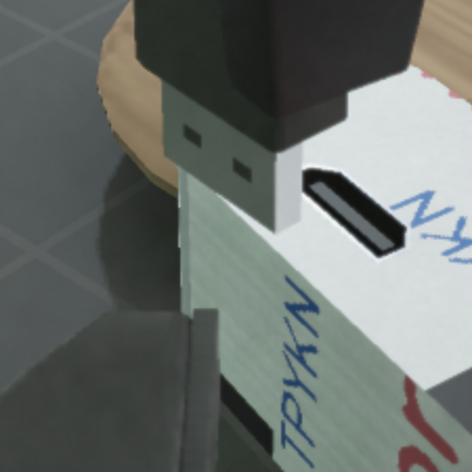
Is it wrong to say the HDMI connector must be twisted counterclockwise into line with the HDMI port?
Yes
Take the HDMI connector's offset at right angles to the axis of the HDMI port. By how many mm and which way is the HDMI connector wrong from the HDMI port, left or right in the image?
9.7 mm left
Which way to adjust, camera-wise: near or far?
Far.
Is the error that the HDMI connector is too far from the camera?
No
